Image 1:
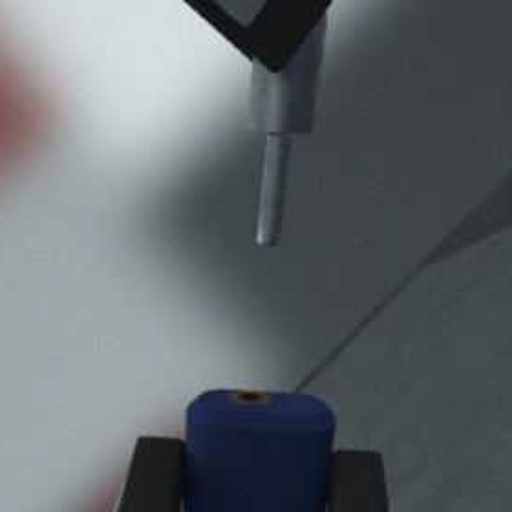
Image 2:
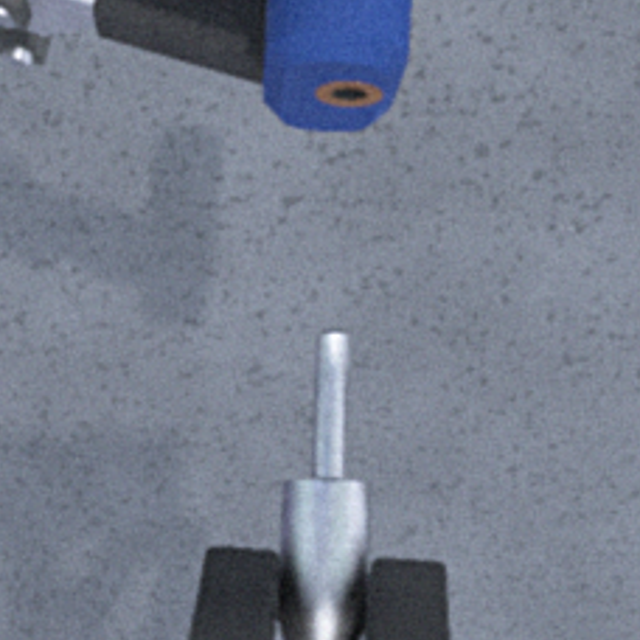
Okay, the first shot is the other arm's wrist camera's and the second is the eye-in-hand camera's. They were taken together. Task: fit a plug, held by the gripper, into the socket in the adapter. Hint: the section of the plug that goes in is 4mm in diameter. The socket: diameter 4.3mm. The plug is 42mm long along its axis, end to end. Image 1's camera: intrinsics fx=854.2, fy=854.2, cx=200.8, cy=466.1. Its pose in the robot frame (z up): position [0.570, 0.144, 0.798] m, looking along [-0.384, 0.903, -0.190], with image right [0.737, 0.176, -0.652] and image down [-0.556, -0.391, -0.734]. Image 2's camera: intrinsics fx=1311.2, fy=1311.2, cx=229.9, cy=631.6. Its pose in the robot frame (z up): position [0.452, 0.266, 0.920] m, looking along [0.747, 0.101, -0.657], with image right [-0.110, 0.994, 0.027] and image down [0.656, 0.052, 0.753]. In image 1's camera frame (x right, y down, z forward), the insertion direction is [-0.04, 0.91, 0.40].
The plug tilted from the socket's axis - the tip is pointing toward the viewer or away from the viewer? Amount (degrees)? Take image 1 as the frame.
1° toward
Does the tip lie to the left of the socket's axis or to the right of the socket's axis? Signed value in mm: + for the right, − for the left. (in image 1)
1.3
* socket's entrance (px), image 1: [250, 397]
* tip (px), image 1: [268, 245]
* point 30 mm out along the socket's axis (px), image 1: [261, 229]
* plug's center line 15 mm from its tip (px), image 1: [278, 151]
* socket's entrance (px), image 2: [349, 94]
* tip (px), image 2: [333, 331]
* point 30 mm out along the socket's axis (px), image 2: [333, 350]
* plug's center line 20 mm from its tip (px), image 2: [326, 499]
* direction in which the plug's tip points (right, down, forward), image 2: [0.03, -1.00, -0.08]
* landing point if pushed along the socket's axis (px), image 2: [347, 98]
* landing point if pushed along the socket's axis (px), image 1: [257, 397]
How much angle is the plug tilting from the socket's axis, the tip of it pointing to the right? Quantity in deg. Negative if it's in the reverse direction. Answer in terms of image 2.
-1
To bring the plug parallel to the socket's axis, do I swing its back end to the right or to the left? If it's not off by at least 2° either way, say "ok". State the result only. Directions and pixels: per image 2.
ok
